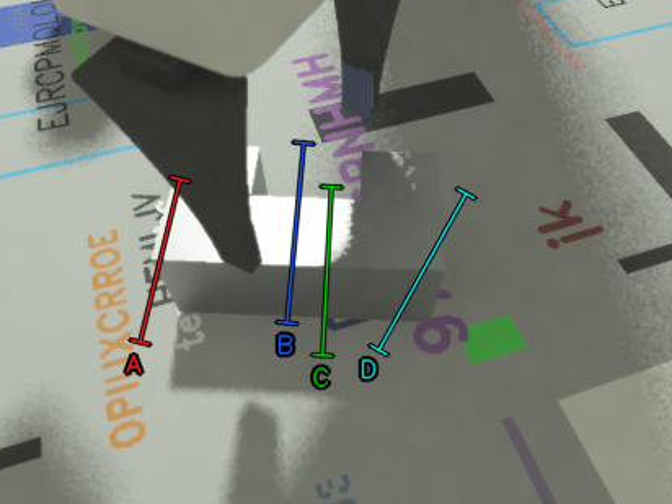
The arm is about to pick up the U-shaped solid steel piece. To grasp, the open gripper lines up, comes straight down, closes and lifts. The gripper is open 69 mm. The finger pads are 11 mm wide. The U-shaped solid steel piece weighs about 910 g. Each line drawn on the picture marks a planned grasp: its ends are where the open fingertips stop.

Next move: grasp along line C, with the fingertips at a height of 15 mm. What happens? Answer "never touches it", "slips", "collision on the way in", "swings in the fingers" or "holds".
holds
